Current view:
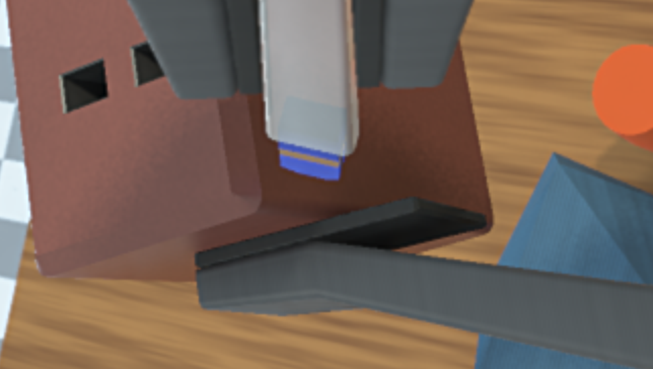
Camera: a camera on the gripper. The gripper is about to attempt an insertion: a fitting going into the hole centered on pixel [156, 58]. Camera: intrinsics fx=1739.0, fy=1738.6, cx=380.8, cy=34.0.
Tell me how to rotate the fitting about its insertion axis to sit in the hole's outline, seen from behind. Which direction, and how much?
Counterclockwise, 20 degrees
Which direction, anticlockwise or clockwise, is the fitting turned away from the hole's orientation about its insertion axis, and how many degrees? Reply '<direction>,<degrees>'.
clockwise,20
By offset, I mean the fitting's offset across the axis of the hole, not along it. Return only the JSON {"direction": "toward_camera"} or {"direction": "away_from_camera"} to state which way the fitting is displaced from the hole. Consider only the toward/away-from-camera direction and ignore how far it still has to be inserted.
{"direction": "toward_camera"}
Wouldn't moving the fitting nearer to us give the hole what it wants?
No
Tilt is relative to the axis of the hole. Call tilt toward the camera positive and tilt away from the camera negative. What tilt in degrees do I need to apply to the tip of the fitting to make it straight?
+31°
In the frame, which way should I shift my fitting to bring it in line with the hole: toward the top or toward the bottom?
top
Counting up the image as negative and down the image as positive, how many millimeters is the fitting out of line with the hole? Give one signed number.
+9.2 mm
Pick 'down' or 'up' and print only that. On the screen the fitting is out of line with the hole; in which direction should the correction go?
up
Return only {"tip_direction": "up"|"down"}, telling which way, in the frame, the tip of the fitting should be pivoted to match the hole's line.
{"tip_direction": "up"}
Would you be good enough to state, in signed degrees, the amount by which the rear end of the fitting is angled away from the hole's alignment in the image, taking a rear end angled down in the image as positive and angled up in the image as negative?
-23°
